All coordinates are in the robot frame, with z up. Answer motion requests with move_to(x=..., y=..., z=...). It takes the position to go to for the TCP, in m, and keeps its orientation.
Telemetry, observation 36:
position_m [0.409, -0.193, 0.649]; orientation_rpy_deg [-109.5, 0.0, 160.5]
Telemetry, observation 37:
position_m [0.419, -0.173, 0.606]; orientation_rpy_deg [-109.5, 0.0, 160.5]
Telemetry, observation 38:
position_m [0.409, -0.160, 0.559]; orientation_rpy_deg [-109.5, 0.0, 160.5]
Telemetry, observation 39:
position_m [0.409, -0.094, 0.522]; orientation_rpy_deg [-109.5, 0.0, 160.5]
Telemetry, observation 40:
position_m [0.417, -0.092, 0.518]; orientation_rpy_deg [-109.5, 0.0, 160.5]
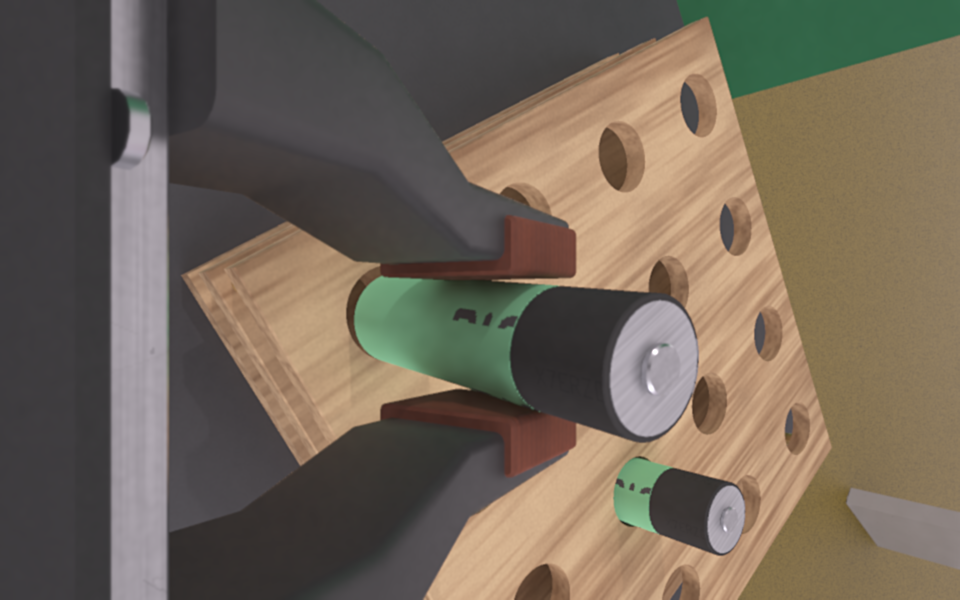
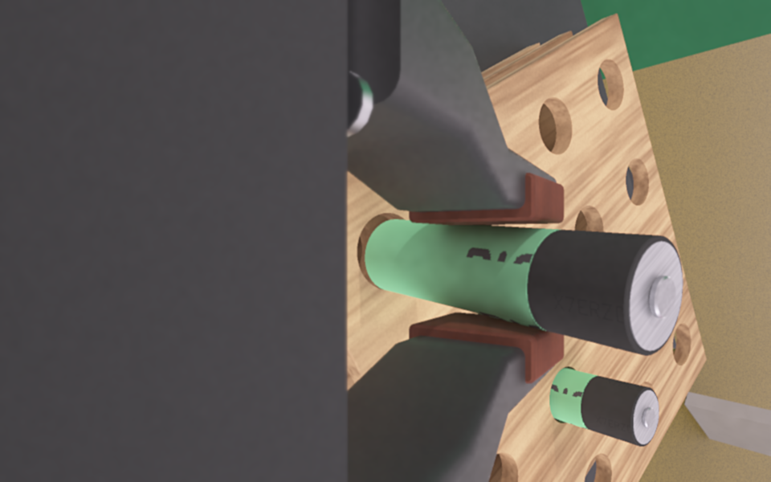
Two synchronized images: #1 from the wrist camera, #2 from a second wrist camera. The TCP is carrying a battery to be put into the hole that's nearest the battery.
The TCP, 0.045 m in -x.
move_to(x=0.372, y=-0.092, z=0.518)

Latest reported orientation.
[-109.5, 0.0, 160.5]

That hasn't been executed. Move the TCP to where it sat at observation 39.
move_to(x=0.409, y=-0.094, z=0.522)

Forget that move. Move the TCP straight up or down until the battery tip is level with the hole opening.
move_to(x=0.417, y=-0.092, z=0.515)
